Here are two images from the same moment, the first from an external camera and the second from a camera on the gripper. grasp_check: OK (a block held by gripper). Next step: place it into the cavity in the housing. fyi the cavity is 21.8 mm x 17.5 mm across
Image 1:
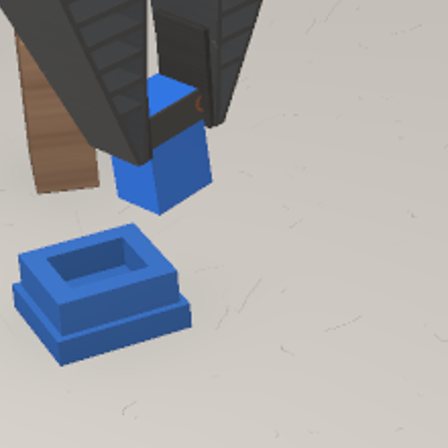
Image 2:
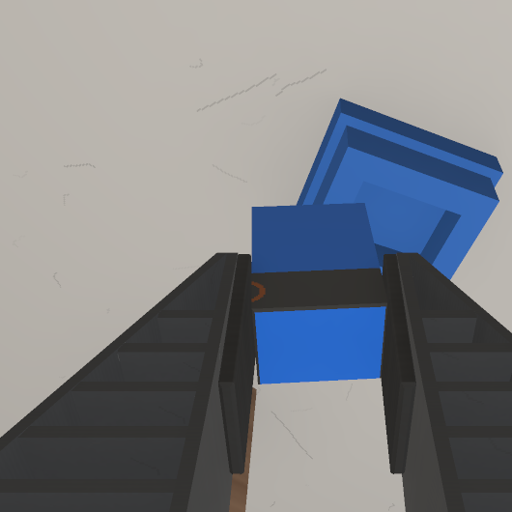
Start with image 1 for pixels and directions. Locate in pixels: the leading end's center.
[165, 191]
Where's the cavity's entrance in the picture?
[97, 262]
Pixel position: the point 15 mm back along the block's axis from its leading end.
[157, 141]
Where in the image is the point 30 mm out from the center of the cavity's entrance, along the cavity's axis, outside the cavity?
[86, 162]
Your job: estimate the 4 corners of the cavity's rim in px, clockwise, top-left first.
[45, 258], [122, 237], [148, 266], [70, 288]
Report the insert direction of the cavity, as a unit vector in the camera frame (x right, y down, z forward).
[-0.01, 0.84, 0.55]
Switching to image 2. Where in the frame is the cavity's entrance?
[394, 233]
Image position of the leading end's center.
[308, 240]
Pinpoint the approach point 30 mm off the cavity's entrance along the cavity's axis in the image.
[409, 325]
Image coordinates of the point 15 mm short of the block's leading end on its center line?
[314, 291]
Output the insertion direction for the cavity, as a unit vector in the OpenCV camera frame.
[0.00, -0.65, 0.76]
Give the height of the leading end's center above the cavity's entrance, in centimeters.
1.70
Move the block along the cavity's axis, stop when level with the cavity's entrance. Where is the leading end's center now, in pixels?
[309, 193]
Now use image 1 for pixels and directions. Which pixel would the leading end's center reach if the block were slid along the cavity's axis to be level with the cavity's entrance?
[170, 246]
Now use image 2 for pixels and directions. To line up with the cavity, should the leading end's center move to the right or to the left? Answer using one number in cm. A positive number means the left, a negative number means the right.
-1.67
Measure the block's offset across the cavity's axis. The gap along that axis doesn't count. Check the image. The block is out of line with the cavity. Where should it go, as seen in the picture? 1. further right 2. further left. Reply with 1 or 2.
1
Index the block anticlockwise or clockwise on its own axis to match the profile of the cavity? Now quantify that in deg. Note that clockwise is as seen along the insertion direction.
21° clockwise
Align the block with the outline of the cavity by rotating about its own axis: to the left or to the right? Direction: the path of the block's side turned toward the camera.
right
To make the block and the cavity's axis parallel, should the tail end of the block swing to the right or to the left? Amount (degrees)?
4° left
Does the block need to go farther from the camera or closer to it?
Farther from the camera, by 10.9 mm.
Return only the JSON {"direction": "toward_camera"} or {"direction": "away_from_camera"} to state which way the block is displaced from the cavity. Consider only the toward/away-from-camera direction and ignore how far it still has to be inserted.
{"direction": "toward_camera"}
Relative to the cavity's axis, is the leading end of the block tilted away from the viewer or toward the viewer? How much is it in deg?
1° toward
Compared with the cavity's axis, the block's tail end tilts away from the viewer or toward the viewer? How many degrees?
1° away
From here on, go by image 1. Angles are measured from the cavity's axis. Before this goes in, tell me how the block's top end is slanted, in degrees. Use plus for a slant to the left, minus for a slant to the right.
+4°
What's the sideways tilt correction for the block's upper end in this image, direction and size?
Right, 4°
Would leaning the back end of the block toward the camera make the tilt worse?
Yes
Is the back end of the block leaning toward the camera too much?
Yes
